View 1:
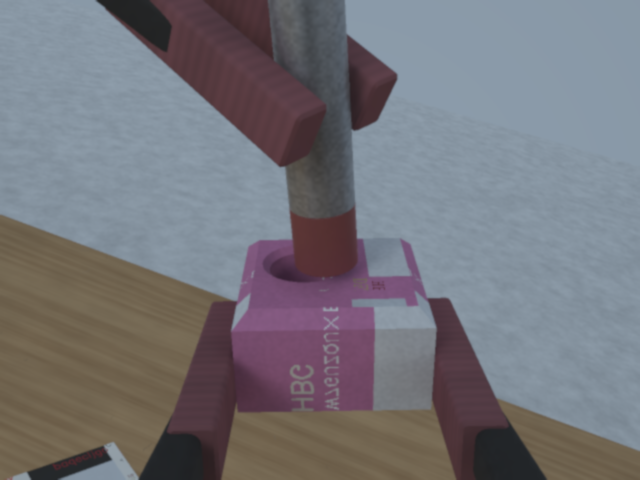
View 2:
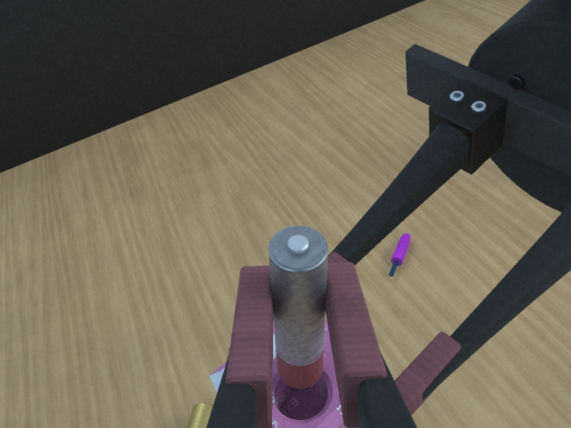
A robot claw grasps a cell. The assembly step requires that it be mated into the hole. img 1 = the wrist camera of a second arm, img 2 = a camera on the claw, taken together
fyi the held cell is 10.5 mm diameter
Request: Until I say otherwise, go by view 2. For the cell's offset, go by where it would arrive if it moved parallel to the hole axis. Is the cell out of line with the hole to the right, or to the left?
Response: right

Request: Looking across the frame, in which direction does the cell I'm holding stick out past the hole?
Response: To the right.

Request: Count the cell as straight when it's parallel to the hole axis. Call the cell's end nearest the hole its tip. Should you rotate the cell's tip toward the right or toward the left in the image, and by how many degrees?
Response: Toward the right, 5°

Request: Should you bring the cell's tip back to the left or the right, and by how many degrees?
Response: The right, 5°

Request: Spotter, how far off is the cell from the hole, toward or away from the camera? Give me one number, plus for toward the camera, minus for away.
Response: -4.8 mm

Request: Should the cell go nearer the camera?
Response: Yes
